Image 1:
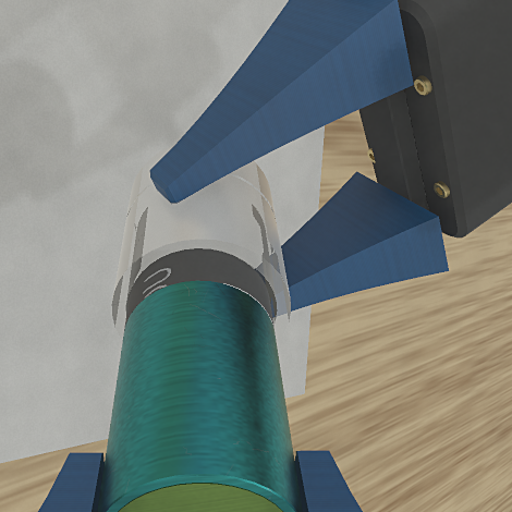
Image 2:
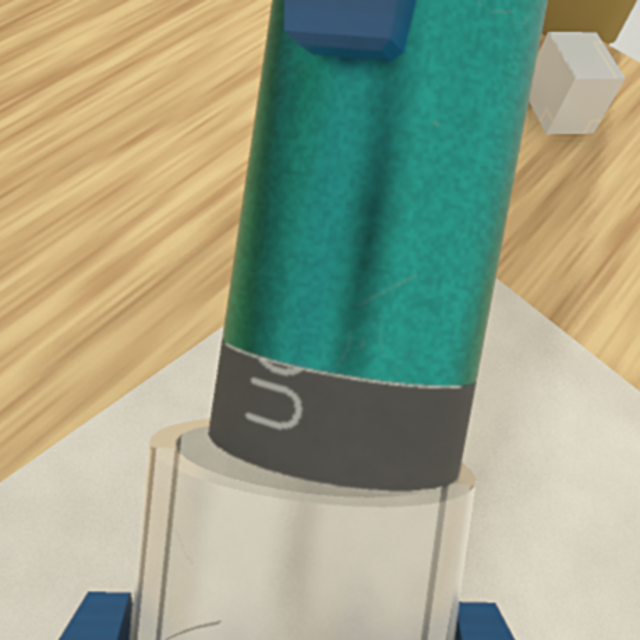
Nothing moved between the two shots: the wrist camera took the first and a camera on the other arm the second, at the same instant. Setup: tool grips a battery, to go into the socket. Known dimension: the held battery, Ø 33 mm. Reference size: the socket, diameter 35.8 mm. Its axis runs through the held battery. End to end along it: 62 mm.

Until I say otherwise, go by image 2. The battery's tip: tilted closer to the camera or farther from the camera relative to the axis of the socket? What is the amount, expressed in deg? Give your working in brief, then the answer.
If it were straight, the battery would be seen about 76° from end-on
It's seen about 76° from end-on
Its tail end leans 76 - 76 = 0°
So: 0°
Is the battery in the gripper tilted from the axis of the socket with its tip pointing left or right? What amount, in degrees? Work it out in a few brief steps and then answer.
Tip at (333, 451)
30 mm back along its center line: (371, 222)
If it were straight, that would be at (361, 221)
The difference has a component of 10.3 px right
At about 7.9 px/mm, that's 10.3 / 7.9 = 1.3 mm
Its tail end leans asin(1.3 / 30) = 2° that way, so its tip points left
So: Left, 2°
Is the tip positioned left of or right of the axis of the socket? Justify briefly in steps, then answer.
Tip at (333, 451), socket at (312, 454)
Gap along the axis ≈ 0.8 mm
Pushed straight in, it lands at (332, 457)
Its miss has a component of 19.8 px right
Scale that way ≈ 7.64 px/mm
Offset = 19.8 / 7.64 = 2.6 mm
So: Right
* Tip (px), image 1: (199, 307)
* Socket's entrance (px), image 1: (201, 313)
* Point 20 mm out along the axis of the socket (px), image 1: (201, 374)
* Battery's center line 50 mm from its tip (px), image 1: (199, 486)
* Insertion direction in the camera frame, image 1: [-0.02, -0.57, 0.82]
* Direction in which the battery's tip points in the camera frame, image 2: [-0.16, 0.98, 0.12]
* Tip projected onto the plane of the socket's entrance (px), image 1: (199, 304)
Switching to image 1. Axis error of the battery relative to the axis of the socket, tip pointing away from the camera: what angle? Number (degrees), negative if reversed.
+3
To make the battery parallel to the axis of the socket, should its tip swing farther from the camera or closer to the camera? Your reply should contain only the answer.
Closer
